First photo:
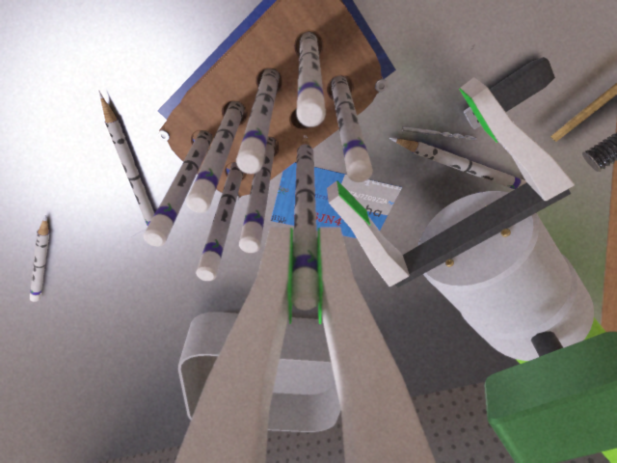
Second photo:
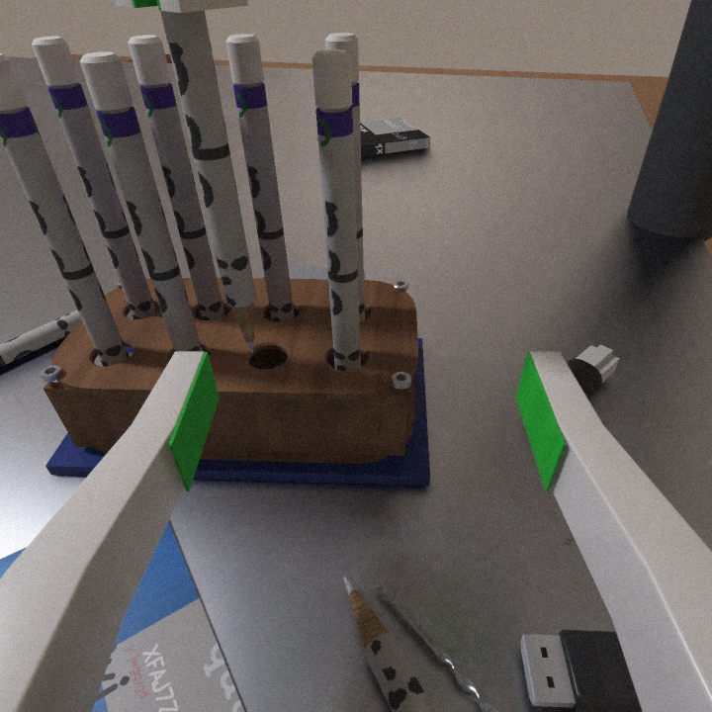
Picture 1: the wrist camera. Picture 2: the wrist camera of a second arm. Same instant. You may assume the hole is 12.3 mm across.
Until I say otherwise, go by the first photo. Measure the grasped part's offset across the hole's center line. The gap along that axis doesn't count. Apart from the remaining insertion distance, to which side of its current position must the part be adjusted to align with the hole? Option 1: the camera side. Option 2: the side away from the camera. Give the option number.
1

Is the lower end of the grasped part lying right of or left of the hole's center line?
right

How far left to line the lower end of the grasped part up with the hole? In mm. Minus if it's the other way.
1.8
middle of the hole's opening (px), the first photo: x=302, y=119
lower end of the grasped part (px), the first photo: x=305, y=135
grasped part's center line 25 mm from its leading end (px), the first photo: x=305, y=158
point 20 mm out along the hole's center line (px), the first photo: x=301, y=135
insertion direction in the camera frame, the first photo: [0.00, -0.64, 0.77]
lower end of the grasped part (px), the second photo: x=252, y=352
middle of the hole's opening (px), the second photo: x=267, y=355
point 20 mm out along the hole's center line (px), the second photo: x=258, y=301
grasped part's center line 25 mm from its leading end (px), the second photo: x=237, y=279
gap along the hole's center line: 5.9 mm
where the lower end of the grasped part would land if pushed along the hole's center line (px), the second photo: x=255, y=367
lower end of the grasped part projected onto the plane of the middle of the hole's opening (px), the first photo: x=305, y=130

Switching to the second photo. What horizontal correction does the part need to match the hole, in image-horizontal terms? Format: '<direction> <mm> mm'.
right 4.5 mm
